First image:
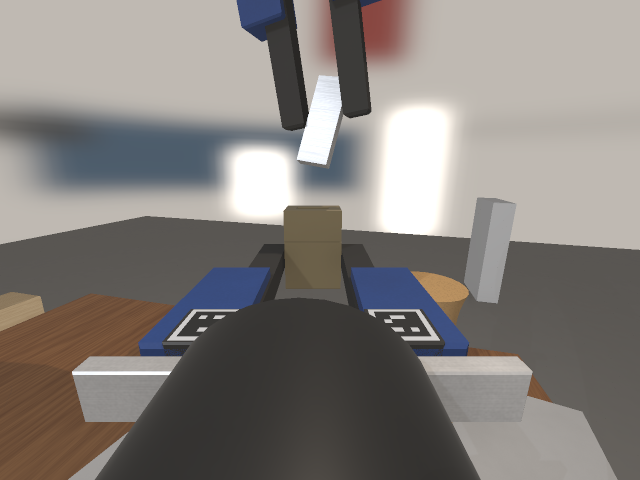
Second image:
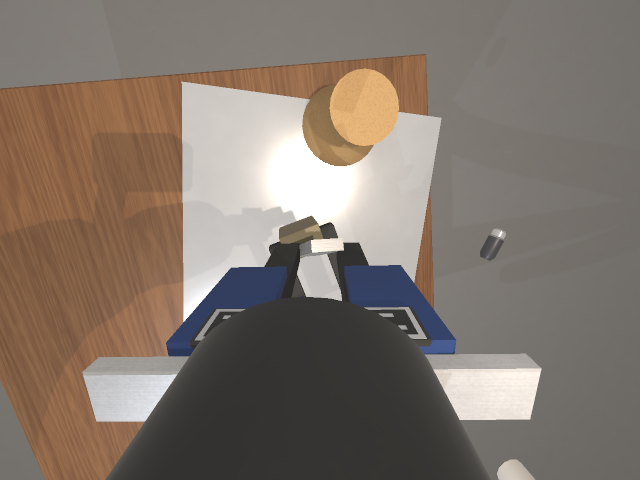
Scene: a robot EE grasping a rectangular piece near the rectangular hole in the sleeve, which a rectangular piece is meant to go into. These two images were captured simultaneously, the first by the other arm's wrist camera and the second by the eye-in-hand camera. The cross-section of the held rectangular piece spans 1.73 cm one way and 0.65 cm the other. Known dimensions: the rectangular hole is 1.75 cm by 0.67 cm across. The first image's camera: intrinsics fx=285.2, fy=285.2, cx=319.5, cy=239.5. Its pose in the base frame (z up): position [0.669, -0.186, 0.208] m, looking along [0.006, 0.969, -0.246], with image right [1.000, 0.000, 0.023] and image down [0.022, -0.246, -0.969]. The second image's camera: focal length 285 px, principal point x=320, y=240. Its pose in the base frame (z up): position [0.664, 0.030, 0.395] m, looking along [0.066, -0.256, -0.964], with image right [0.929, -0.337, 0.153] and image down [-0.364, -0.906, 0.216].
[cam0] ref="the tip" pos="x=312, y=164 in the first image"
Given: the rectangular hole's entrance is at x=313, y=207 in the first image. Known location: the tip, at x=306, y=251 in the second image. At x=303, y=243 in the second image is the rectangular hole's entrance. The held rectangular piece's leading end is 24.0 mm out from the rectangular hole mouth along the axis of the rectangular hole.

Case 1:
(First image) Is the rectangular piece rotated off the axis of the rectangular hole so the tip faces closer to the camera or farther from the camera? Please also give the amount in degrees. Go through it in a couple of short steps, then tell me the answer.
If it were straight, the rectangular piece would be seen about 91° from end-on
It's seen about 105° from end-on
Its back end leans 105 - 91 = 14° farther from the camera, so its tip points closer to the camera
Answer: closer, 14°

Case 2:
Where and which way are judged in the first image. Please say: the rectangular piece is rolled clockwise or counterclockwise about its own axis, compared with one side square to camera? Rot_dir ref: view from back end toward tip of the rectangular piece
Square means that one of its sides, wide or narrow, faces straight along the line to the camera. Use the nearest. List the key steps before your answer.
Across its tip, its midline runs from x=298, y=161 to x=327, y=166
Square to the camera, that would run from x=297, y=159 to x=327, y=168
So it's rolled about 22° clockwise
Answer: clockwise

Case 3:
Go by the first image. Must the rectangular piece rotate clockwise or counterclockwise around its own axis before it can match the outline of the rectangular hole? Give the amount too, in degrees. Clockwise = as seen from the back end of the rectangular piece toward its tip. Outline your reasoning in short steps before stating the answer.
Across its tip, its midline runs from x=298, y=161 to x=327, y=166
Matched to the rectangular hole, that would run from x=297, y=160 to x=328, y=168
So it's rolled about 19° clockwise
Answer: counterclockwise, 19°

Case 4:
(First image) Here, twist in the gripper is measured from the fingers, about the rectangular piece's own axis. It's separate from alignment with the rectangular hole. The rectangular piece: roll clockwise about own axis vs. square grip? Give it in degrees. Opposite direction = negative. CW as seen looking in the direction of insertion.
-4

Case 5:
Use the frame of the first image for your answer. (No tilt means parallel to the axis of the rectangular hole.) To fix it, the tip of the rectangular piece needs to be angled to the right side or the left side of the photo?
It needs to be angled to the right side.

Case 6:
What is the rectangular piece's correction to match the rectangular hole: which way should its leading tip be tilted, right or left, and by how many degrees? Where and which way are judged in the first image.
Right, 15 degrees

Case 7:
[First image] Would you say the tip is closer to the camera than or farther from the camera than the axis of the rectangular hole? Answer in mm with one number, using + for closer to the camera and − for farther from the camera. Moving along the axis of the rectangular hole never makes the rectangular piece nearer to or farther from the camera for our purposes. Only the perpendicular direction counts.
-0.1

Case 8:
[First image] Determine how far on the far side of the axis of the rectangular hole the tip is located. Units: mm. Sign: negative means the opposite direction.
0.1
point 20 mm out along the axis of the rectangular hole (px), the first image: x=312, y=171
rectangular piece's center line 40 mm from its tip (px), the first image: x=331, y=94
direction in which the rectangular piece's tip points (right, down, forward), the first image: [-0.26, 0.97, -0.01]
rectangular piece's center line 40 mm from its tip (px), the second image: x=323, y=246
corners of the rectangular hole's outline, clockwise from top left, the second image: x=291, y=243, x=312, y=235, x=315, y=243, x=294, y=251
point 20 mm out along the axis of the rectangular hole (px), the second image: x=305, y=250
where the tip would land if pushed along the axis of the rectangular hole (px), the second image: x=303, y=243
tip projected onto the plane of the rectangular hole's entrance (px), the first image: x=313, y=207

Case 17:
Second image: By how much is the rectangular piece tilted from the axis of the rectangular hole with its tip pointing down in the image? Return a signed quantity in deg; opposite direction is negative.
19

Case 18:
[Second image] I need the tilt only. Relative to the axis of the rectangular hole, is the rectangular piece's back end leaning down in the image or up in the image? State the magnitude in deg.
up, 19°
